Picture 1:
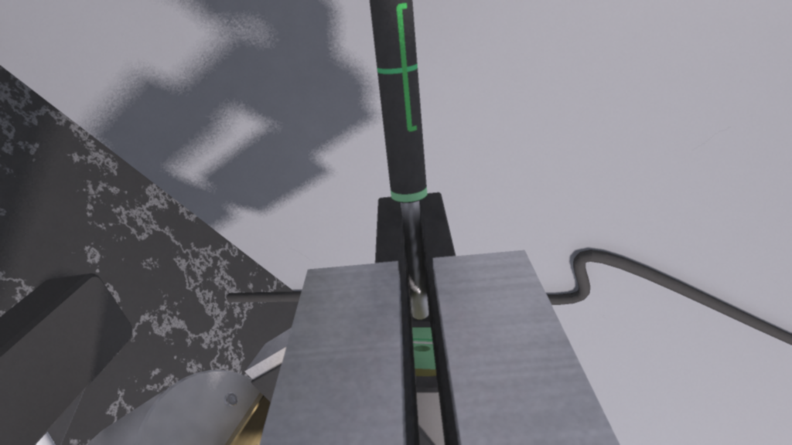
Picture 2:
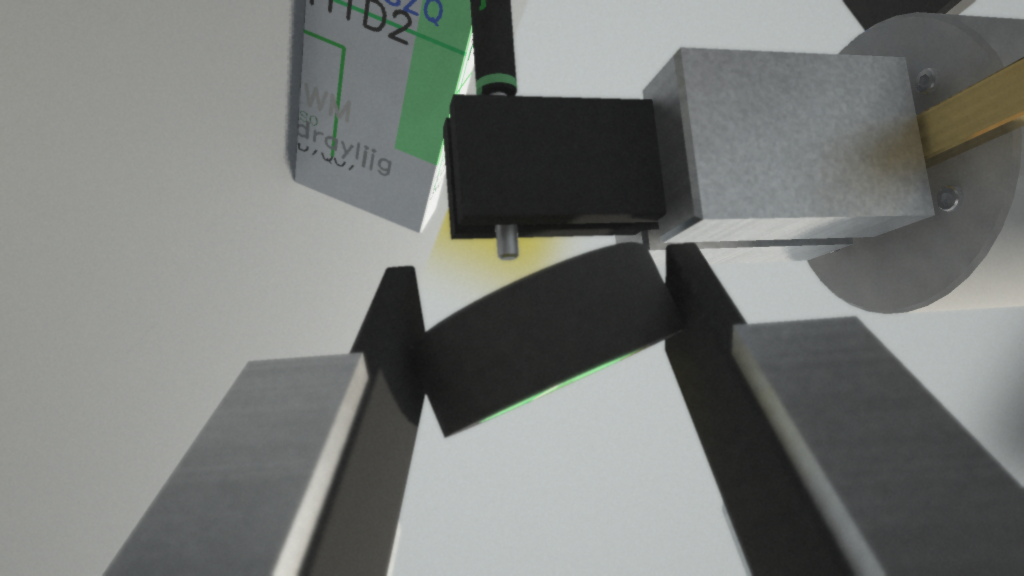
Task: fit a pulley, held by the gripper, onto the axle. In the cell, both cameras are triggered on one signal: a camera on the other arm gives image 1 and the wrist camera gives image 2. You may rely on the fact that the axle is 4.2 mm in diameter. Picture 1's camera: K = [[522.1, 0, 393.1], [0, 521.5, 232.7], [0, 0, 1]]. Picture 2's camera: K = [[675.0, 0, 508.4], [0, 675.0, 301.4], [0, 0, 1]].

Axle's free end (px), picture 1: (420, 315)
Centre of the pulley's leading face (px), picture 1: (421, 348)
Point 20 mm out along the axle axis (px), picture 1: (426, 375)
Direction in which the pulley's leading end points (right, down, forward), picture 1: [0.00, -0.99, -0.14]
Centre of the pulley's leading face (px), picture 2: (527, 300)
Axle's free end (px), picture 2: (508, 258)
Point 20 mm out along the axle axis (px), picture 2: (515, 363)
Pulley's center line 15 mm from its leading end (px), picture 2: (560, 373)
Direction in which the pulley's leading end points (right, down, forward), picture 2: [-0.41, -0.90, 0.16]
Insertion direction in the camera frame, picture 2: [-0.07, -0.99, 0.16]
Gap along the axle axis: 8.2 mm
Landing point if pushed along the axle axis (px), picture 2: (524, 258)
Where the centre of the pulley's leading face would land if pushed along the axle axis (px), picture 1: (419, 323)

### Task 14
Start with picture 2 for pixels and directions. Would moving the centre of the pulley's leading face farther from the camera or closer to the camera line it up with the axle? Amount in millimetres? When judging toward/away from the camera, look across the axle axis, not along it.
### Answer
Closer, 0.3 mm

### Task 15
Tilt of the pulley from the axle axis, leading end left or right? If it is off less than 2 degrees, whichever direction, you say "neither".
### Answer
Left

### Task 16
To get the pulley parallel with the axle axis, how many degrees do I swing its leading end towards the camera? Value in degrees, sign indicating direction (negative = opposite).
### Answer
0

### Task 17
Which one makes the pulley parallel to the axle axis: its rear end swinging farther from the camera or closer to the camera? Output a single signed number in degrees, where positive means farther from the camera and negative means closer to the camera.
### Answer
0
